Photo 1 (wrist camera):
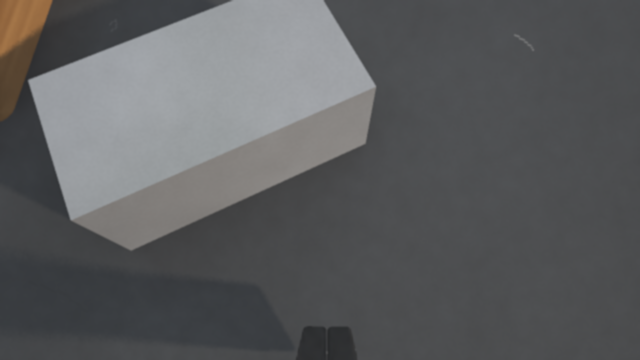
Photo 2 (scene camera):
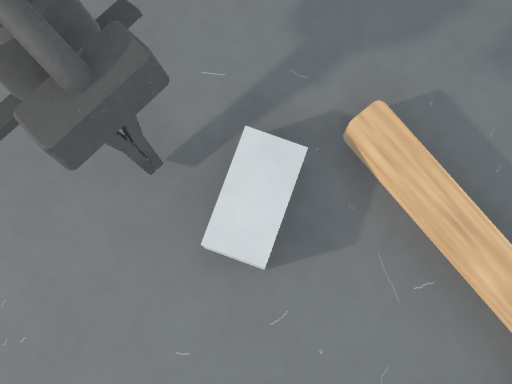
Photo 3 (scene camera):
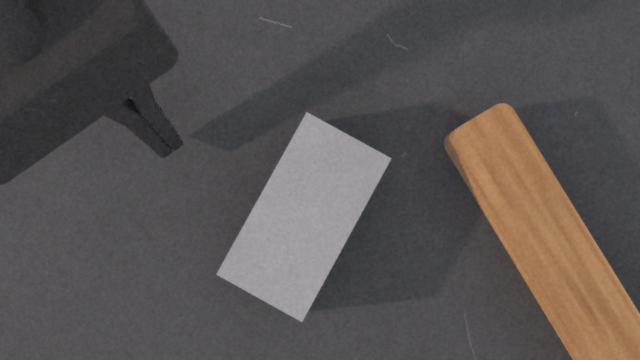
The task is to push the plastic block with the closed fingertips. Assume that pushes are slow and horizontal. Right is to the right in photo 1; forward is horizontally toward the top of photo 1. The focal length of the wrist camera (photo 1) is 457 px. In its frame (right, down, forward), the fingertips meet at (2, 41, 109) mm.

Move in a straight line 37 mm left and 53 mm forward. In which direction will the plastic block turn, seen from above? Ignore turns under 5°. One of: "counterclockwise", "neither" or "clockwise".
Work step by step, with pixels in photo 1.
The push goes from (326, 353) to (191, 149).
In photo 1, it goes mostly up.
The center of mass is at (215, 115). Projected to the push's height, it's at (219, 122).
The push's line passes left of the center of mass.
Pushing up, left of the center of mass, turns it clockwise.
Answer: clockwise

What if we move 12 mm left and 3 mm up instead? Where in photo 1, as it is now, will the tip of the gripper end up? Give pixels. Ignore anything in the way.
(274, 353)
